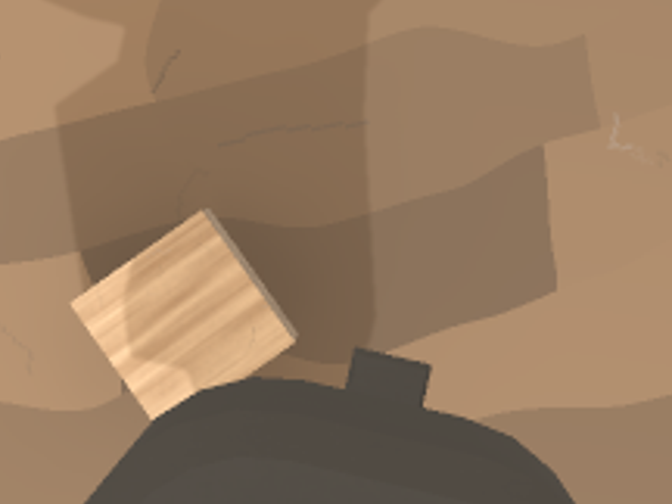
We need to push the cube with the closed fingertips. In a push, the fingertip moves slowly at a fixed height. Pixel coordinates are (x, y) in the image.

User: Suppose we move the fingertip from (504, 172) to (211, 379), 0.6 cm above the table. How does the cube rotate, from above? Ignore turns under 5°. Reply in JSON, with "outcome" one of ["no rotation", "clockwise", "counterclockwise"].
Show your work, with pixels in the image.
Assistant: In the image, it goes mostly left.
The center of mass is at (186, 319).
The push's line passes below the center of mass.
Pushing left, below the center of mass, turns it clockwise.
Answer: {"outcome": "clockwise"}
